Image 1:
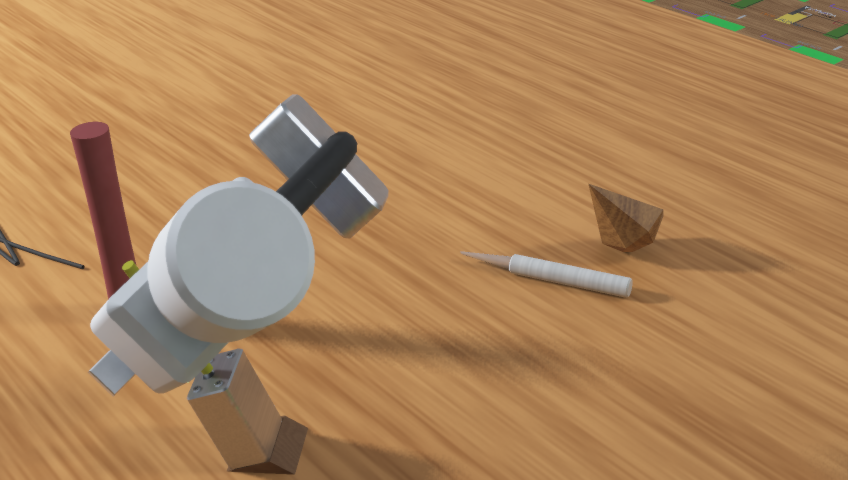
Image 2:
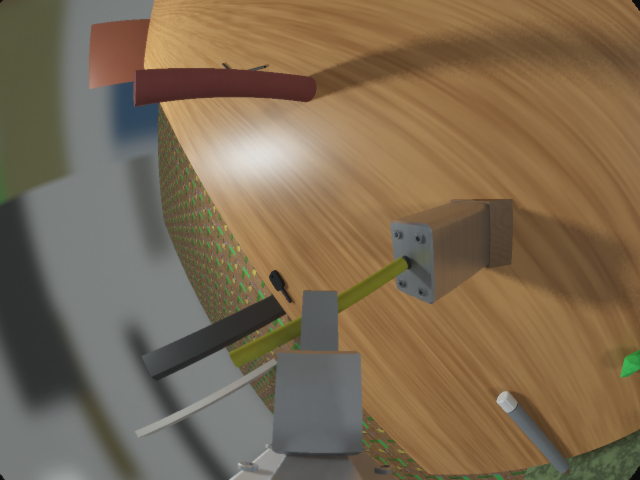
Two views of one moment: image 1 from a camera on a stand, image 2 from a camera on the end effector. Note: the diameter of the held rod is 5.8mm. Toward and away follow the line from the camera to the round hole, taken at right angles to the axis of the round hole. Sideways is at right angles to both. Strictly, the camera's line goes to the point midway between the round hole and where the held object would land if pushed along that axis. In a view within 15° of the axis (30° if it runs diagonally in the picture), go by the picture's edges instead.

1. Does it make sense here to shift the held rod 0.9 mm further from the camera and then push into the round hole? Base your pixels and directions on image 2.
No. Tilt the held rod's rear end 8° toward the top of the picture and 5° nearer to the camera, pivoting on its tip. Then make that move, and push it straight in.
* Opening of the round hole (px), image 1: (208, 375)
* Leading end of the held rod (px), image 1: (207, 370)
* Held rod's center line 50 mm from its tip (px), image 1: (154, 299)
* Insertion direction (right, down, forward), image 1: [0.36, 0.81, 0.47]
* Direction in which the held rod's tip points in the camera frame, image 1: [0.38, 0.71, 0.60]
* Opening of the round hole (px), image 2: (406, 262)
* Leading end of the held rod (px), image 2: (402, 263)
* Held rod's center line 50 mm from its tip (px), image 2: (292, 329)
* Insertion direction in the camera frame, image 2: [0.89, -0.26, 0.36]
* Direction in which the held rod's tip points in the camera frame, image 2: [0.85, -0.41, 0.32]
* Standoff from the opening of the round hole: 2.5 mm
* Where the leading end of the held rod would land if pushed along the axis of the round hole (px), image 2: (407, 261)
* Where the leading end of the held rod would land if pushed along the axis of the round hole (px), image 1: (209, 373)
